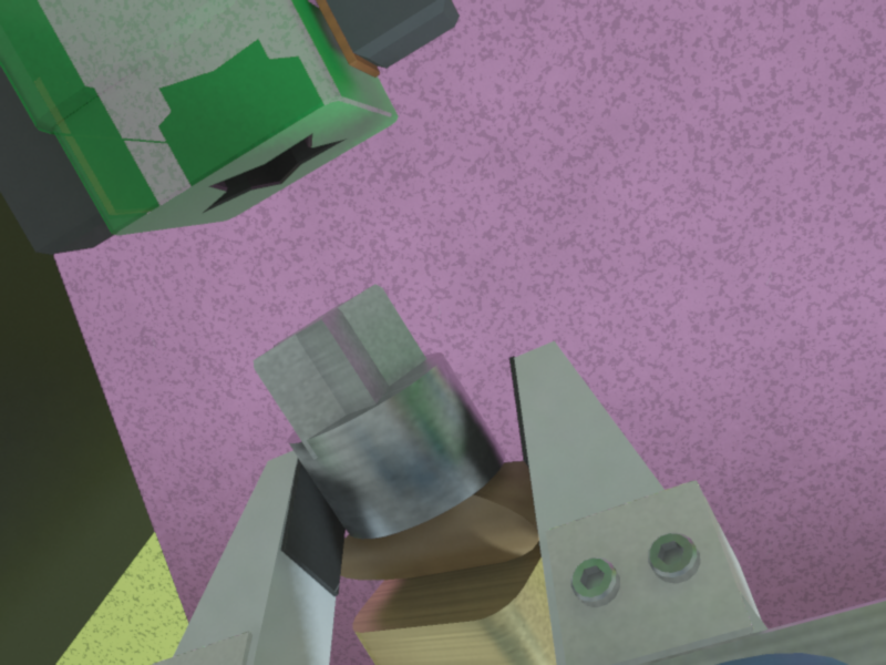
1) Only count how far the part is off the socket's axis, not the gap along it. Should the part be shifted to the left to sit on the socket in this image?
No
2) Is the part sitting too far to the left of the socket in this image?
Yes
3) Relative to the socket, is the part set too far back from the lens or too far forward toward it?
Too far back from the lens, 4.0 mm.
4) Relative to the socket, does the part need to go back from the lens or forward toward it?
Forward toward the lens, 4.0 mm.
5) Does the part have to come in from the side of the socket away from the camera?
Yes
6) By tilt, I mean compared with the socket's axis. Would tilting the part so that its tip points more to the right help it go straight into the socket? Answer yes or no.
yes
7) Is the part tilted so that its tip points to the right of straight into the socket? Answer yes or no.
no
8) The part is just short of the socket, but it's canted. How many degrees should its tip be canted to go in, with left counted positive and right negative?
-4°
